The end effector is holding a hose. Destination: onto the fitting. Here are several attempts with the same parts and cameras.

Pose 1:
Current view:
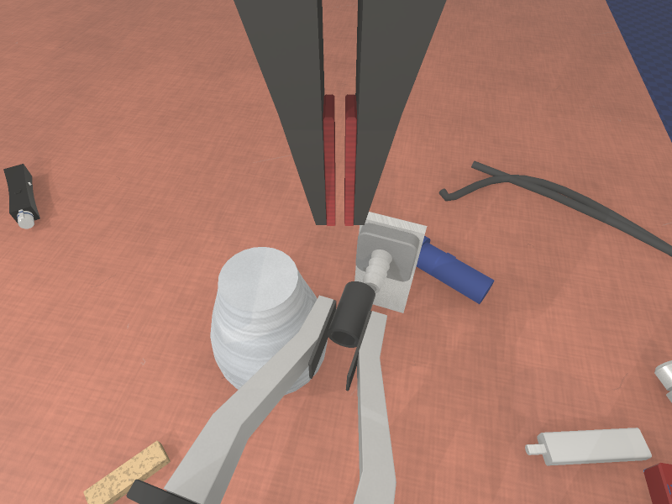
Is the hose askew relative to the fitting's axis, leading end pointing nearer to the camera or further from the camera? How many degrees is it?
0 degrees
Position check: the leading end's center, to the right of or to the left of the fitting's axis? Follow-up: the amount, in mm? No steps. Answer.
Left, 4 mm
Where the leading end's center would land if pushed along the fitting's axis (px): (362, 285)
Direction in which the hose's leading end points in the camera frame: [0.32, -0.73, 0.60]

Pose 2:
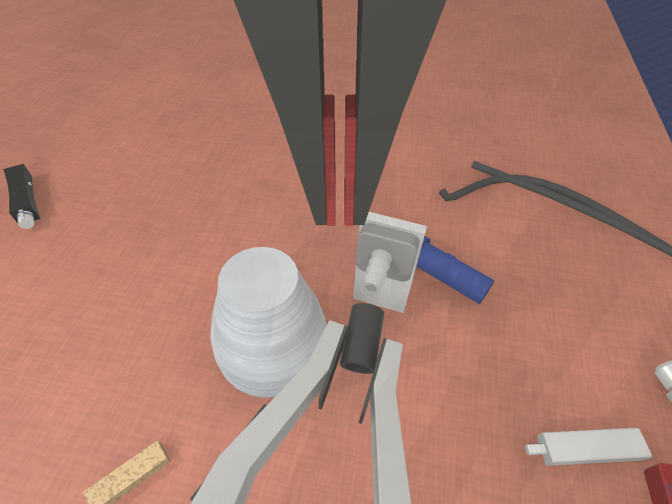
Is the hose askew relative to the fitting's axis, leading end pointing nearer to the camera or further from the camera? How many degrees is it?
Nearer, 8 degrees
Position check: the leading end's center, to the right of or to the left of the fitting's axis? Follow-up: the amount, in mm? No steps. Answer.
Right, 2 mm
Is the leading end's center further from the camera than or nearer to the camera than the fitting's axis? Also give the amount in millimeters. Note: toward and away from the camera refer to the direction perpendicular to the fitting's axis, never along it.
Nearer, 4 mm
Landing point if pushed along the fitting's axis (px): (376, 284)
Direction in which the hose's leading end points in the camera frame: [0.21, -0.85, 0.49]

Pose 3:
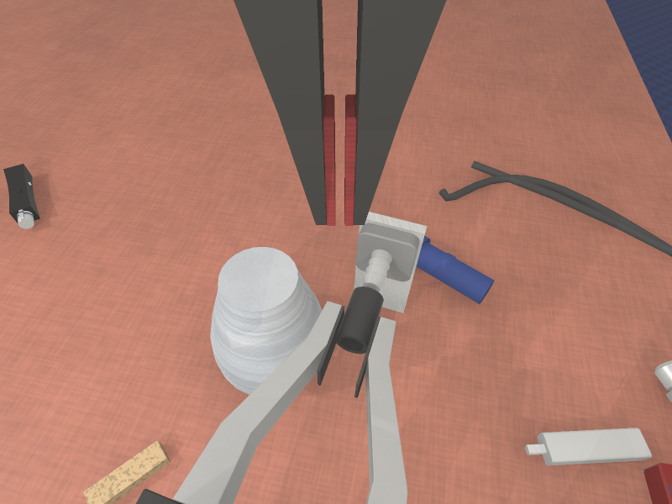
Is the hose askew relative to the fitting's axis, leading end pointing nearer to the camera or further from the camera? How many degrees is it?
0 degrees
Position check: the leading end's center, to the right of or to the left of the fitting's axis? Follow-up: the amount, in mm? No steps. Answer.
0 mm
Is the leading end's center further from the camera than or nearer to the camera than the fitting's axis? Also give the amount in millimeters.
0 mm
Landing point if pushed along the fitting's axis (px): (371, 288)
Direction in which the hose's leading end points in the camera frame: [0.32, -0.73, 0.60]

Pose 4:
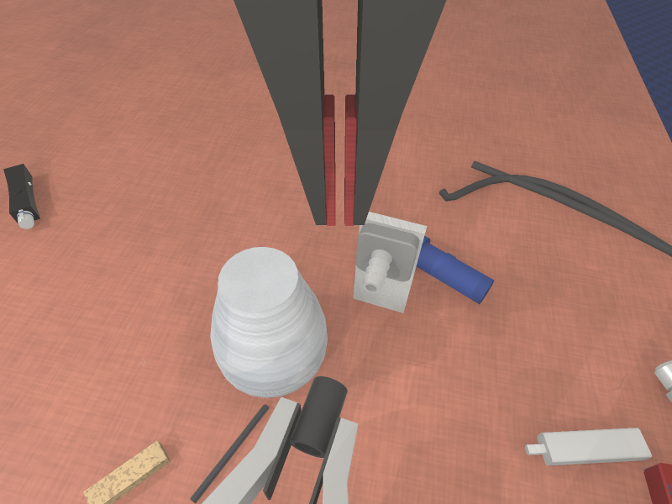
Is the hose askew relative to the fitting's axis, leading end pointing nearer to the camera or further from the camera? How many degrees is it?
0 degrees
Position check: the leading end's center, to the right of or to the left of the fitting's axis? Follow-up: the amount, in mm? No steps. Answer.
Left, 3 mm
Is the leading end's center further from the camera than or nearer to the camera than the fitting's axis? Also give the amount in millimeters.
Further, 4 mm
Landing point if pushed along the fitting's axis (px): (364, 290)
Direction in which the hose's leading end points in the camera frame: [0.32, -0.73, 0.60]

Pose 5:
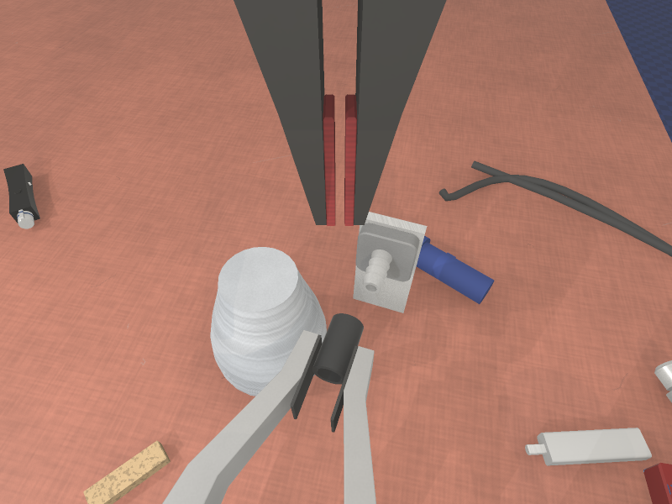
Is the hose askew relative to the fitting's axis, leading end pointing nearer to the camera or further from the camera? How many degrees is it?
0 degrees
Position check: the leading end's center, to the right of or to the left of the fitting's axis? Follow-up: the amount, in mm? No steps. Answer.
Left, 5 mm
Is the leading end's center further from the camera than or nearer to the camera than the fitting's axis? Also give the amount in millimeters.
Further, 3 mm
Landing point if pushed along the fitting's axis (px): (360, 287)
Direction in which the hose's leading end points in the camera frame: [0.32, -0.73, 0.60]

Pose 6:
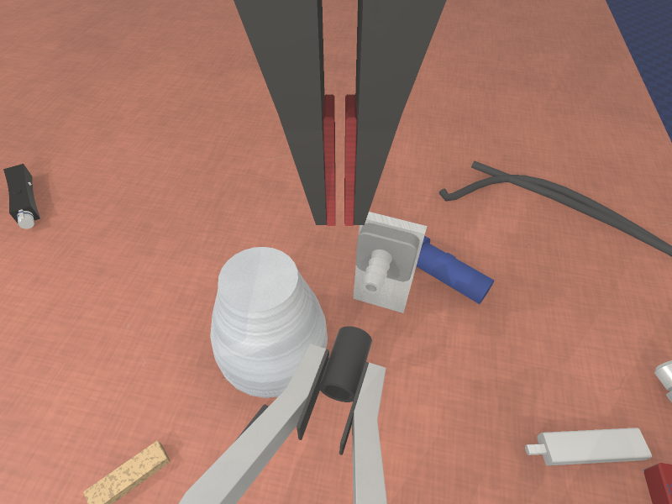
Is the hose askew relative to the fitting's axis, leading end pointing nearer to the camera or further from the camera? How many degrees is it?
Further, 3 degrees
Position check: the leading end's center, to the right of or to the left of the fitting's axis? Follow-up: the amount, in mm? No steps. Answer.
0 mm
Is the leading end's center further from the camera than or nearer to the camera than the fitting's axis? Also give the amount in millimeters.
Nearer, 4 mm
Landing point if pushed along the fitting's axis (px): (373, 283)
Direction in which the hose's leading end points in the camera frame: [0.30, -0.71, 0.64]
